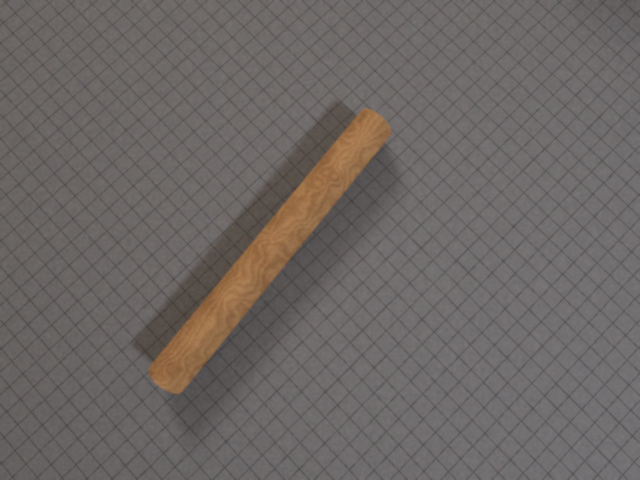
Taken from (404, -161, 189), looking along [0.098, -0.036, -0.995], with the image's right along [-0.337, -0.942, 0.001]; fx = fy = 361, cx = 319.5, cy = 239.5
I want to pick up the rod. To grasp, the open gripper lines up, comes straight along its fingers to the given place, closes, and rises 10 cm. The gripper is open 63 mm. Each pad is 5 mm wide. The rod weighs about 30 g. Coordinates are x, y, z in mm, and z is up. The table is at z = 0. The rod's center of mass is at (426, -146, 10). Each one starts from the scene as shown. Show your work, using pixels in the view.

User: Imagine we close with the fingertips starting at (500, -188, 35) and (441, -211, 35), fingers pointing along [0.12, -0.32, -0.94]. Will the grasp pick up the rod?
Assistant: Open fingertips: (304, 57) and (397, 160)
Their height above the table: 35 mm
Way in: clear.
Between the pads: nothing. They close 16 mm short of it.
Answer: No

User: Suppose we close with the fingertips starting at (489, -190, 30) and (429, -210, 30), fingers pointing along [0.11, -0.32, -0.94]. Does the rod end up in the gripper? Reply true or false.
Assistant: Open fingertips: (317, 84) and (403, 189)
Their height above the table: 30 mm
Way in: clear.
Between the pads: nothing. They close 10 mm short of it.
Answer: false
